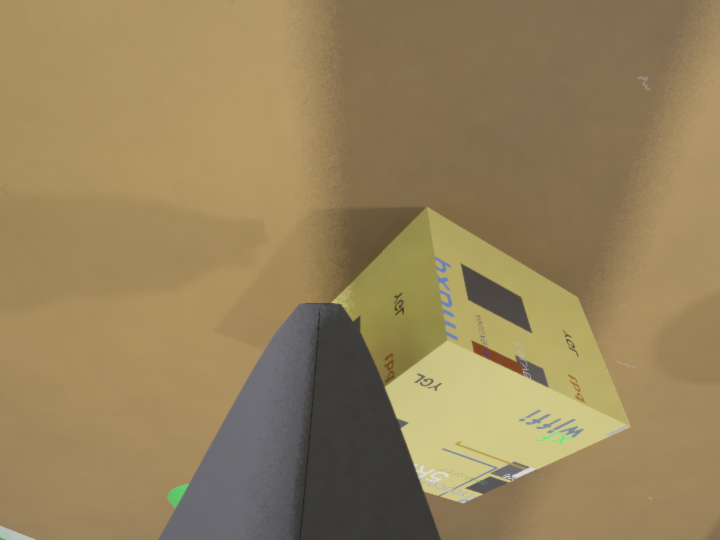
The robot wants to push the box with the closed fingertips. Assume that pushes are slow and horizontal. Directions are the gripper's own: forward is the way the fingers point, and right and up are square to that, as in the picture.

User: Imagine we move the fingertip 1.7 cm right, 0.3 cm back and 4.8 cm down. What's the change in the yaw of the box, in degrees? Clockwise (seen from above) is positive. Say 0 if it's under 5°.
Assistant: -29

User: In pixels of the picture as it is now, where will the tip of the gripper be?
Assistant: (379, 403)

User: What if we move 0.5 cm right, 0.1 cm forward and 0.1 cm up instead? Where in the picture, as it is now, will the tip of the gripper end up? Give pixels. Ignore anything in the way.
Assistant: (341, 305)

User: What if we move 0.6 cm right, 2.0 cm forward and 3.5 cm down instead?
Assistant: (346, 324)

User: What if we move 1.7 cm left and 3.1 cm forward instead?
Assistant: (273, 232)

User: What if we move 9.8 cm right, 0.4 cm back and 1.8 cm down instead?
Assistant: (655, 361)
